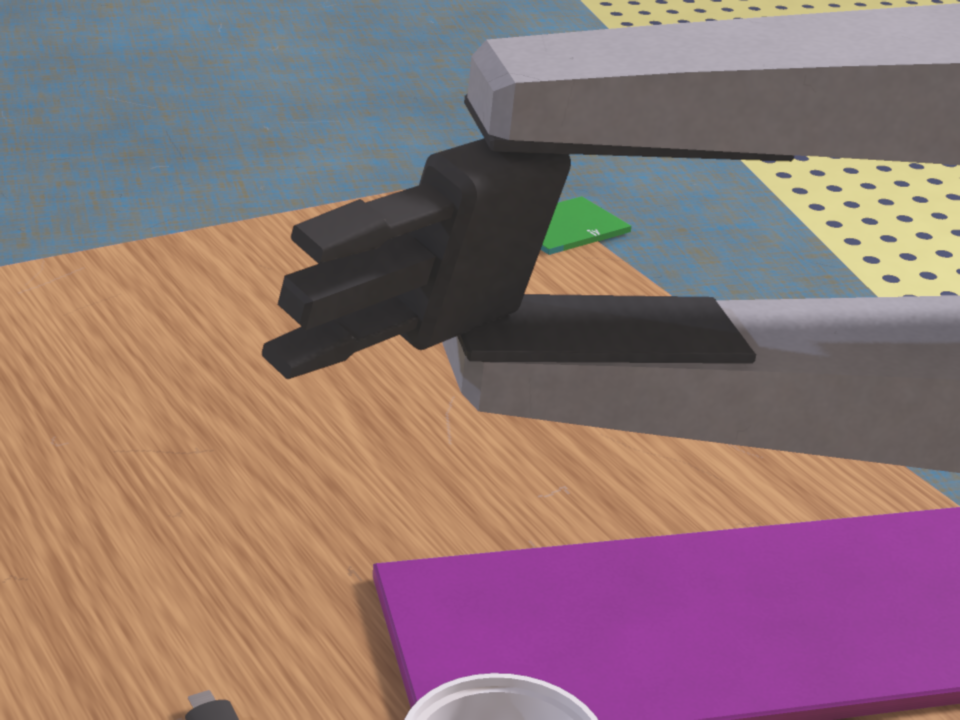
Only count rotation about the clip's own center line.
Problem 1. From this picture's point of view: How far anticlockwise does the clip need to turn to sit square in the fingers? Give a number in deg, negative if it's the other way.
+16
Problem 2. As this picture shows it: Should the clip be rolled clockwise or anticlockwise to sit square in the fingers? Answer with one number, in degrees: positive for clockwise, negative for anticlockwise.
-16
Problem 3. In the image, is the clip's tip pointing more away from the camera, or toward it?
toward
